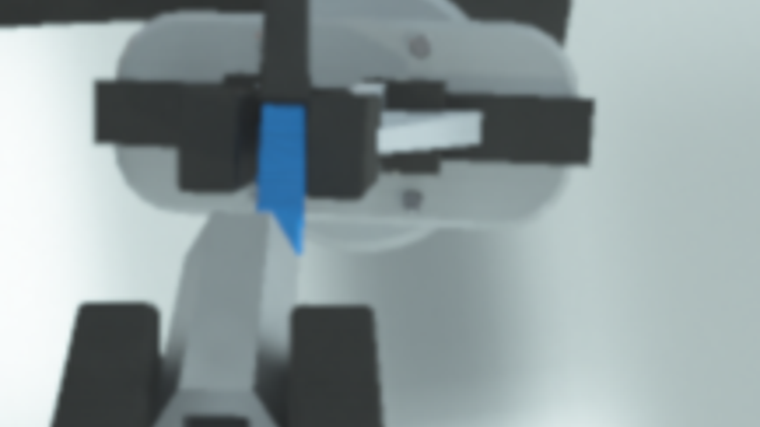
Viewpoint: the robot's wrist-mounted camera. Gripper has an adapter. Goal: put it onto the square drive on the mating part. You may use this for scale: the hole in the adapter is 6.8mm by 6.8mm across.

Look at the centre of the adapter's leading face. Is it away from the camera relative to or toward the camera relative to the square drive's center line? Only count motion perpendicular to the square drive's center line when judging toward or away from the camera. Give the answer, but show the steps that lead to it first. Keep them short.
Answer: Leading end at (241,256), square drive at (279,235)
Gap along the axis ≈ 9.6 mm
Pushed straight on, it lands at (244,222)
Its miss has a component of 11.5 px toward the camera
Scale that way ≈ 6.85 px/mm
Offset = 11.5 / 6.85 = 1.7 mm
Final answer: Toward

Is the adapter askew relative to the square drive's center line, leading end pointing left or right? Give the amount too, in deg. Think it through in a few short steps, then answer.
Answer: Leading end at (241,256)
30 mm back along its center line: (226,370)
If it were straight, that would be at (231,385)
The difference has a component of 6.3 px left
At about 9.2 px/mm, that's 6.3 / 9.2 = 0.7 mm
Its back end leans asin(0.7 / 30) = 1° that way, so its leading end points right
Final answer: Right, 1 degree

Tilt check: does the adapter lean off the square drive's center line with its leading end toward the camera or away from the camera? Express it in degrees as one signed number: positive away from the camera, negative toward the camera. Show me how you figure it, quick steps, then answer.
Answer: If it were straight, the adapter would be seen about 28° from end-on
It's seen about 24° from end-on
Its back end leans 28 - 24 = 4° toward the camera, so its leading end points away from the camera
Final answer: +4

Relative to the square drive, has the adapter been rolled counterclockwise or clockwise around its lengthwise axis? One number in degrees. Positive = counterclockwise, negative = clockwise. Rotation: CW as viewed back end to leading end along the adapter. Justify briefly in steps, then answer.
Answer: Across its leading end, its midline runs from (188,255) to (295,257)
Matched to the square drive, that would run from (188,253) to (295,259)
So it's rolled about 2° counterclockwise
Final answer: +2
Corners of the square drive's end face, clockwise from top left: (259,216), (300,218), (298,254), (258,252)
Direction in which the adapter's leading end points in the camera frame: [0.05, -0.48, 0.87]
